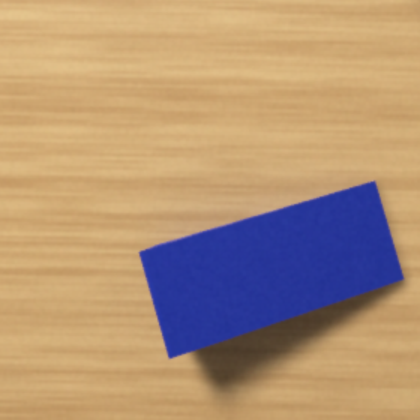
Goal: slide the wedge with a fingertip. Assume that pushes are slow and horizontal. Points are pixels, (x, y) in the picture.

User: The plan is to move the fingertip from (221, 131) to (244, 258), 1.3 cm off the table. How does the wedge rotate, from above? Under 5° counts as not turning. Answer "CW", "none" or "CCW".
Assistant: none
